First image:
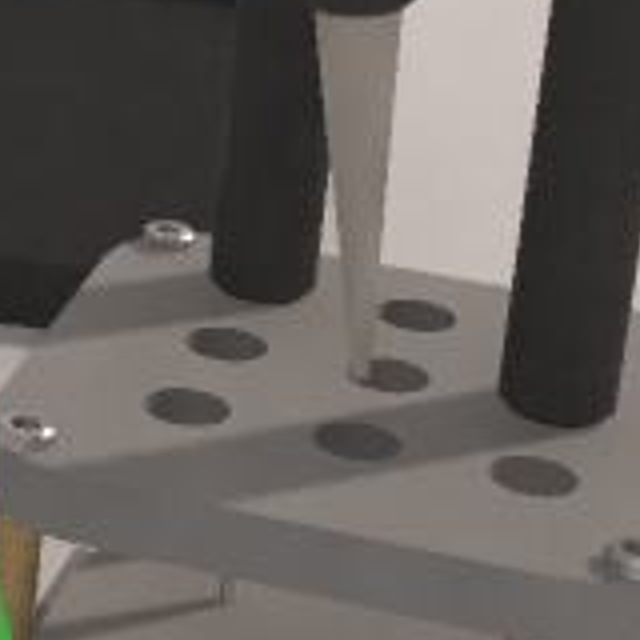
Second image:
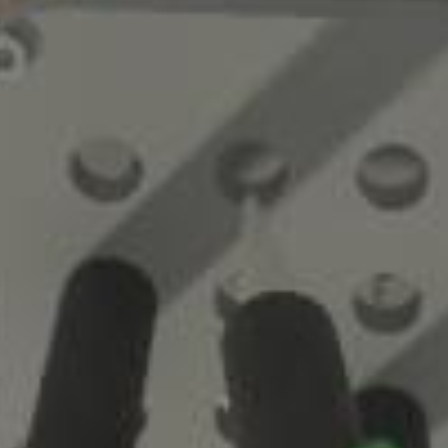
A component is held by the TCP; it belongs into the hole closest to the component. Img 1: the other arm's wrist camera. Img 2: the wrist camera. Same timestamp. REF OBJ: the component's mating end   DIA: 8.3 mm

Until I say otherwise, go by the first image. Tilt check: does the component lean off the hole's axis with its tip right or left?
right
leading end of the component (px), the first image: (361, 375)
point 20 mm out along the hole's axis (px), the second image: (243, 248)
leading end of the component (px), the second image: (251, 201)
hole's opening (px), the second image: (249, 173)
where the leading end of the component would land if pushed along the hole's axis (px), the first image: (353, 438)
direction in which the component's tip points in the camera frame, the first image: [0.07, 0.93, 0.36]
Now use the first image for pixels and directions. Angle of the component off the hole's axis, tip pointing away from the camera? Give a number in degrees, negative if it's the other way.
4
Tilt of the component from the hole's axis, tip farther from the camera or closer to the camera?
farther
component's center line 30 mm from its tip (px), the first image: (358, 90)
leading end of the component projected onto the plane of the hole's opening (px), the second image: (253, 177)
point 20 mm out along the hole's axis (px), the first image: (379, 253)
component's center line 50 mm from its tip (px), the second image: (287, 387)
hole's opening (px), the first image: (356, 440)
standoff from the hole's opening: 6.8 mm
